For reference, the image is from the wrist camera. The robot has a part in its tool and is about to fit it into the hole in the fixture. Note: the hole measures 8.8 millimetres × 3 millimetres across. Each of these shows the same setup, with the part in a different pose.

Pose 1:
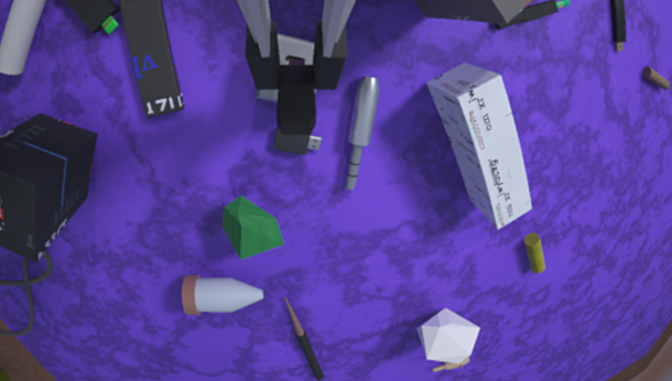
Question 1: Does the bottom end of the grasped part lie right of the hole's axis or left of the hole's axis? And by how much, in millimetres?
0 mm
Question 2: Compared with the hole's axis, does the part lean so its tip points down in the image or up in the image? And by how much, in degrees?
20 deg up
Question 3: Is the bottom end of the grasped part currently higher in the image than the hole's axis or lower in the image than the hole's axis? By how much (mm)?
0 mm
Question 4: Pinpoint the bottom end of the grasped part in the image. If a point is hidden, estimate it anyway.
(296,62)
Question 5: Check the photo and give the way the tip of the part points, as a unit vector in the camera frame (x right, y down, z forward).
[0.00, -0.78, 0.62]

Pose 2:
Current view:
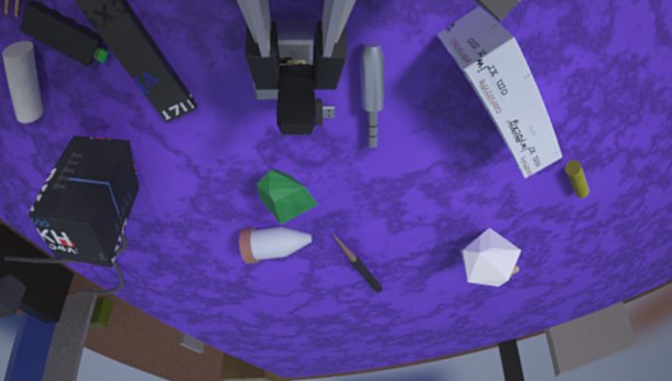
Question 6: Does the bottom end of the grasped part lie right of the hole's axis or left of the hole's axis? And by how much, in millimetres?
6 mm right
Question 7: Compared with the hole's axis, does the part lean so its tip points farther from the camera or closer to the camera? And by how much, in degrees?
0 deg
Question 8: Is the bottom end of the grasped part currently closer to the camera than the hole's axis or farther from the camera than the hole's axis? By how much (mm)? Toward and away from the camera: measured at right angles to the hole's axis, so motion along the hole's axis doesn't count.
1 mm closer
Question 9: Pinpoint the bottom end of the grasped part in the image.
(296,62)
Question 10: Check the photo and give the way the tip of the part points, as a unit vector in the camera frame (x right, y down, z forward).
[0.00, -0.78, 0.62]

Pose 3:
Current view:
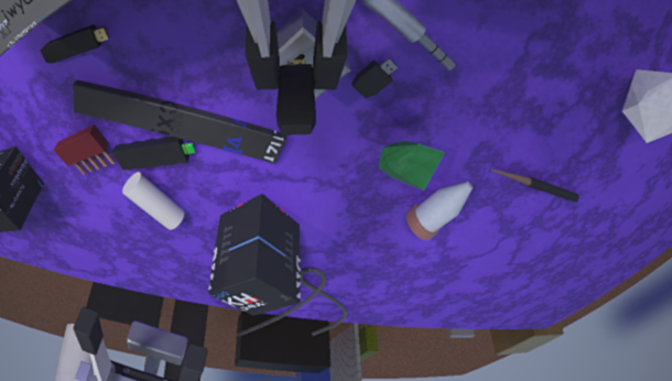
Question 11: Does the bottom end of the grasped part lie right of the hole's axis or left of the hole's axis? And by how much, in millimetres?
0 mm
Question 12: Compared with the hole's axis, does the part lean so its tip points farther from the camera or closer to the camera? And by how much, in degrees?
0 deg
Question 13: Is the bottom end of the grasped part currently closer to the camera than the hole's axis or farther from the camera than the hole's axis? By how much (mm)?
3 mm closer
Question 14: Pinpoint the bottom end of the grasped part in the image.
(296,62)
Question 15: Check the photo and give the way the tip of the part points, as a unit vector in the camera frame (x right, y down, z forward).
[0.00, -0.78, 0.62]

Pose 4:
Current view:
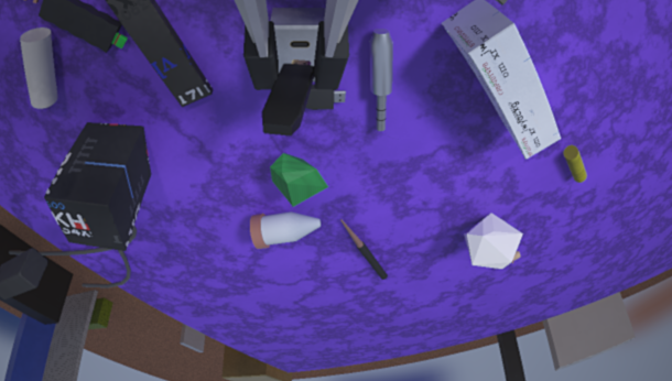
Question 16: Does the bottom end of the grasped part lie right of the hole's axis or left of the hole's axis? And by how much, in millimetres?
1 mm right
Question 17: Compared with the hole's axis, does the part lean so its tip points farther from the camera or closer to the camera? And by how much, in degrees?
0 deg
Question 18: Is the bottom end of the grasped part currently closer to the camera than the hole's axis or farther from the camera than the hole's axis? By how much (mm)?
1 mm farther
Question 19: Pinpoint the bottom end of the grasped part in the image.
(301,62)
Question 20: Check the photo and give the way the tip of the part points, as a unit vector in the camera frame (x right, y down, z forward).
[0.18, -0.78, 0.60]

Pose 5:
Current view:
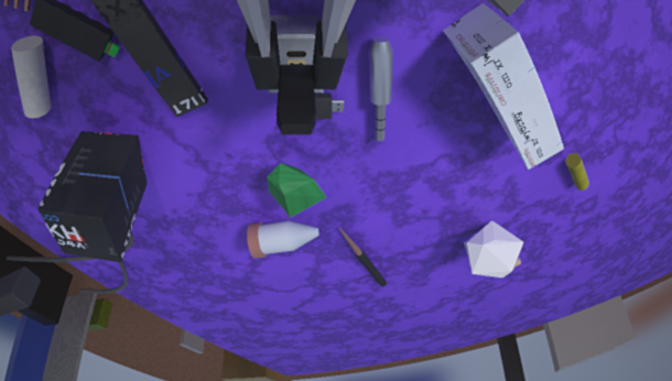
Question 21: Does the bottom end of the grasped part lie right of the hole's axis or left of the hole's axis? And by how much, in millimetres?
0 mm
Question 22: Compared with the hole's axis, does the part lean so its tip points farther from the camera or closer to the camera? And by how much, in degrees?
0 deg
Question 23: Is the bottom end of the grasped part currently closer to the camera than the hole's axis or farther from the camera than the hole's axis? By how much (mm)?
0 mm
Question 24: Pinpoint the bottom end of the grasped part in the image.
(296,62)
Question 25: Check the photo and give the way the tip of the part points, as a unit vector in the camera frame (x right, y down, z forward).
[0.00, -0.78, 0.62]

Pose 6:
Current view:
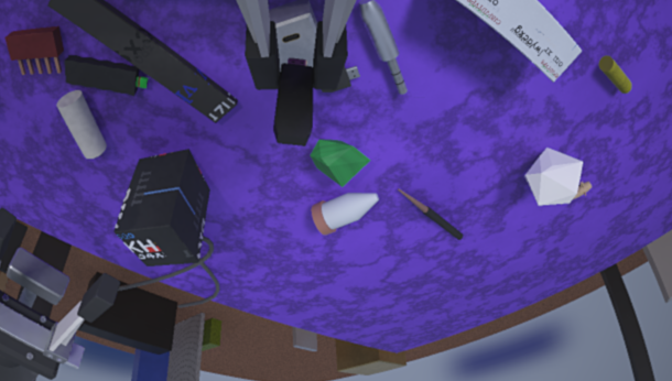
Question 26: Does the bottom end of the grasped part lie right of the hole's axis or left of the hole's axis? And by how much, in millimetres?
2 mm right
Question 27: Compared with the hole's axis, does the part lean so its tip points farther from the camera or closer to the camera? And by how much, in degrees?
6 deg closer
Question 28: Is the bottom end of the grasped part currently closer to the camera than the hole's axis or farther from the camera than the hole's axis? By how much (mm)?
2 mm closer
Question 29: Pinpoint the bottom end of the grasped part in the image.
(297,60)
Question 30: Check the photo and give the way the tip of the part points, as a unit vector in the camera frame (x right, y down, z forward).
[0.04, -0.85, 0.52]

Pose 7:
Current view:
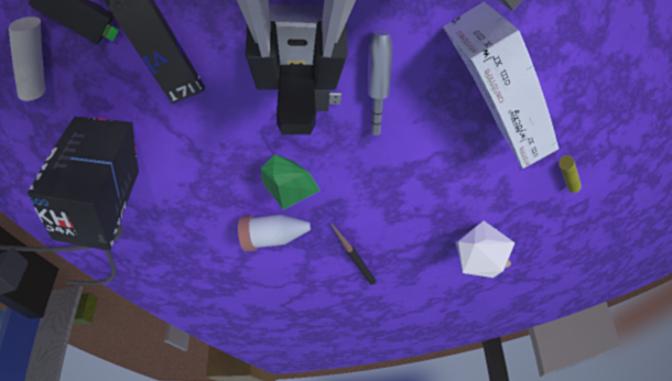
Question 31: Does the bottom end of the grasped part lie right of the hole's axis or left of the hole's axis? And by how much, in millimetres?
0 mm
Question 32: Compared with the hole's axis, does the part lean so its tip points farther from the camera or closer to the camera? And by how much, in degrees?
0 deg
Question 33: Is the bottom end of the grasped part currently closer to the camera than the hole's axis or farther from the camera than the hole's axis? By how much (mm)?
5 mm farther
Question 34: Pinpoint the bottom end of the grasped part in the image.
(296,62)
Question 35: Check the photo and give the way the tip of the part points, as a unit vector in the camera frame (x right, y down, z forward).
[0.00, -0.78, 0.62]

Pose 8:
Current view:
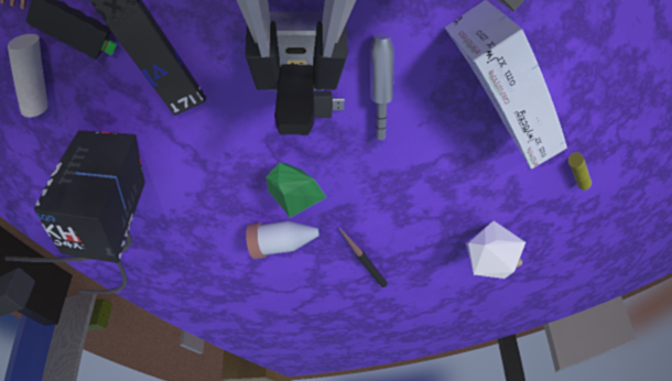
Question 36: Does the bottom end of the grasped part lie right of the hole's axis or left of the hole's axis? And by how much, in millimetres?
0 mm
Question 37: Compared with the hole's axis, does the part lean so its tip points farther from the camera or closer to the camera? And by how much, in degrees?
0 deg
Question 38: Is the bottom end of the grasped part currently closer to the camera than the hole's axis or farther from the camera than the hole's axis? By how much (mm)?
3 mm farther
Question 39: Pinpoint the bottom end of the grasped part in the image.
(296,62)
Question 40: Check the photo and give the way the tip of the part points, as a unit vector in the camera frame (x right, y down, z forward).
[0.02, -0.78, 0.62]
